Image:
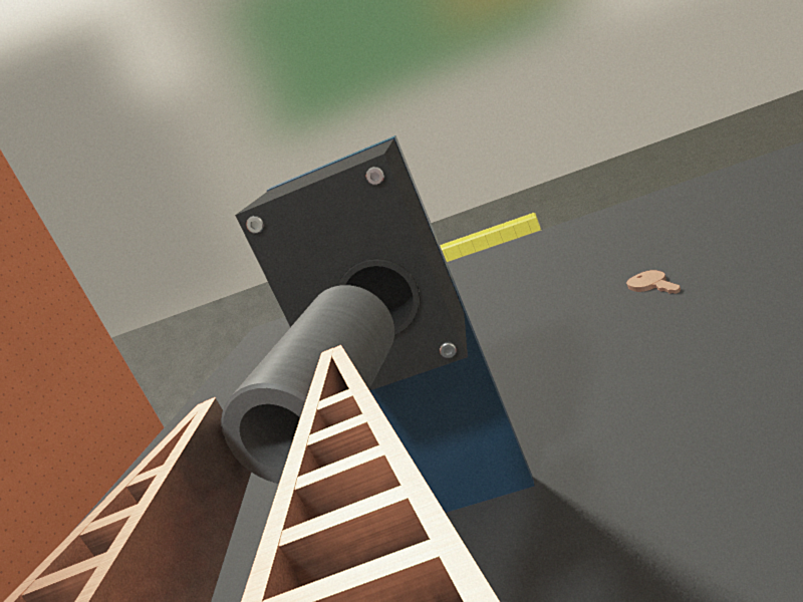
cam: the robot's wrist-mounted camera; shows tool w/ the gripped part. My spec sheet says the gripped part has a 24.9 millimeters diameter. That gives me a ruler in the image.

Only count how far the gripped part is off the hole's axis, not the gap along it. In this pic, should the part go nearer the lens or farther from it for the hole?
Farther
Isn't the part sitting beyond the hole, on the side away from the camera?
No
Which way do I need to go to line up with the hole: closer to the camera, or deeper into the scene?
Deeper into the scene.
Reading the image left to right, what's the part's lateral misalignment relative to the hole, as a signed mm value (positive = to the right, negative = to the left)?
-5.4 mm
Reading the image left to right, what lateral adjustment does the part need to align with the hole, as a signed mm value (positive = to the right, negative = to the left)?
+5.4 mm
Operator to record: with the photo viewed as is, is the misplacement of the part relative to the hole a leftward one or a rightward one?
Leftward
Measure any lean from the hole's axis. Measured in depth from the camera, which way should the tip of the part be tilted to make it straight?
Away from the camera
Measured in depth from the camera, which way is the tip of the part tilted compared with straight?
Toward the camera
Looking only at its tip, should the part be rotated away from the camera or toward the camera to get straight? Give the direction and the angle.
Away from the camera, 6°
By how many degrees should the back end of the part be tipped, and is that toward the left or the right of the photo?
8°, toward the right.
